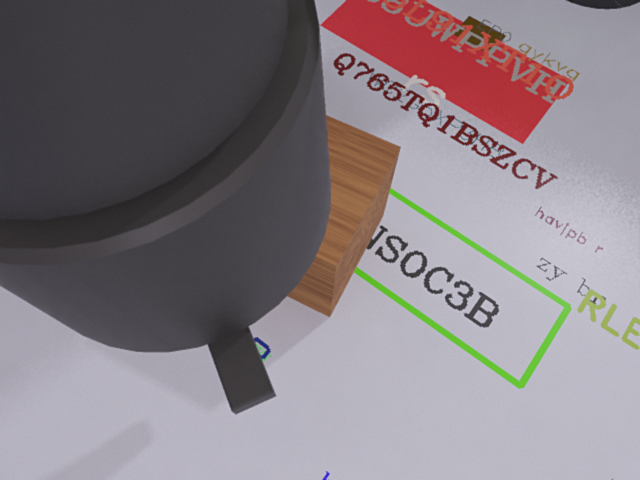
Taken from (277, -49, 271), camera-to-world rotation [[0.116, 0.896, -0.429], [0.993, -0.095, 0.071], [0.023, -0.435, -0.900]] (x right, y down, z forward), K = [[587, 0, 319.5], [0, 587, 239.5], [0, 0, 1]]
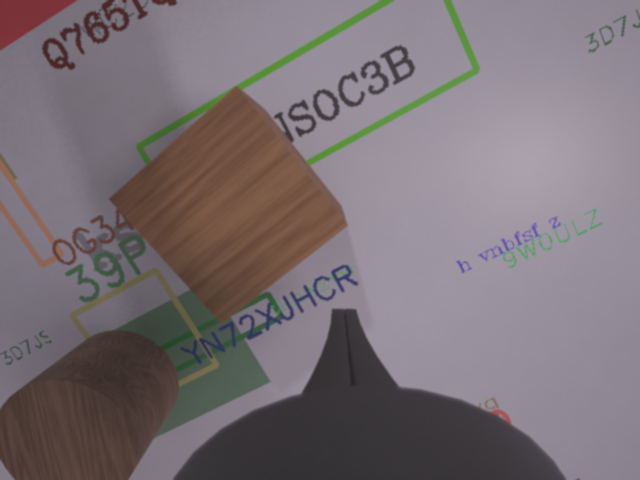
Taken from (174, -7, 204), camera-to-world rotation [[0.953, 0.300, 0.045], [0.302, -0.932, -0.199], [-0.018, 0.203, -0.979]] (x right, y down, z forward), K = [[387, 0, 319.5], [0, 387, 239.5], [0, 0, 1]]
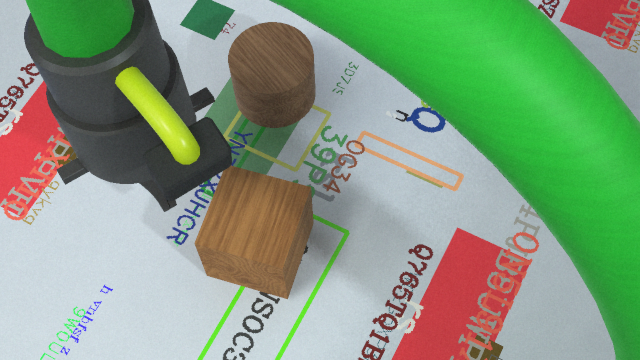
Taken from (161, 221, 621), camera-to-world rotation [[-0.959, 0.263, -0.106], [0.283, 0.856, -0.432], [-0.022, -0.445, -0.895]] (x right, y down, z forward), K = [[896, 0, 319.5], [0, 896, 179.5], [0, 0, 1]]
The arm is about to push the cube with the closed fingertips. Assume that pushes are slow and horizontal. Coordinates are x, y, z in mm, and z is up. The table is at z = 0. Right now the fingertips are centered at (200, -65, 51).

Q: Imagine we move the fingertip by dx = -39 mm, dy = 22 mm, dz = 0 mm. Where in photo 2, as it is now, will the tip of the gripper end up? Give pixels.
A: (267, 237)

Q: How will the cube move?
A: It slides along with almost no turn.
